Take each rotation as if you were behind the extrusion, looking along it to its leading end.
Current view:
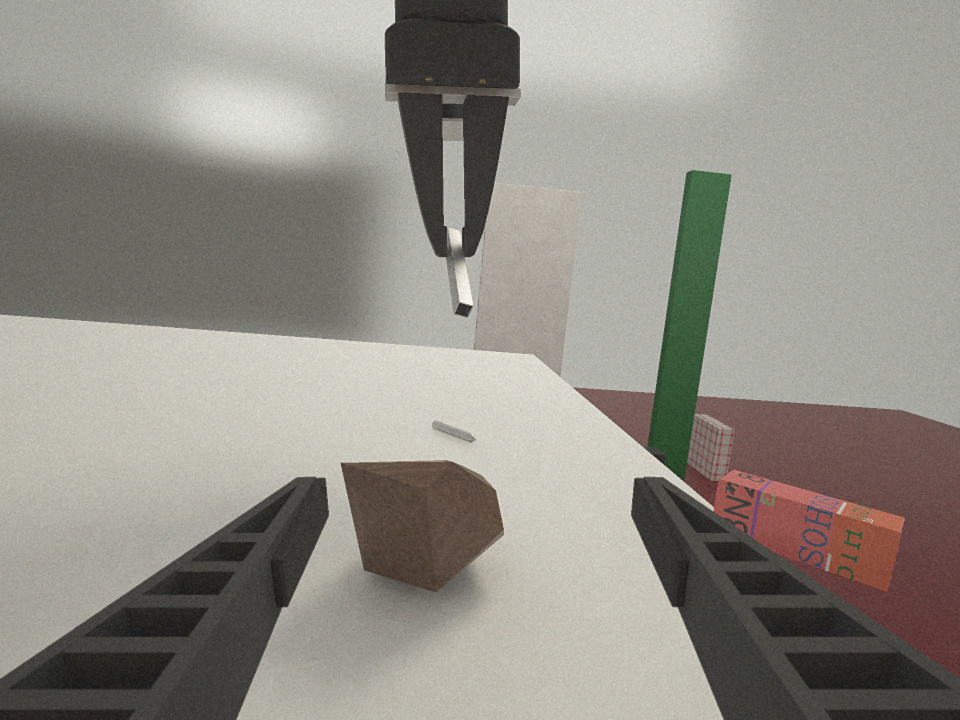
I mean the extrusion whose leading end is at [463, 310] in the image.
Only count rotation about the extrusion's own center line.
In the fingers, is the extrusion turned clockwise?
no
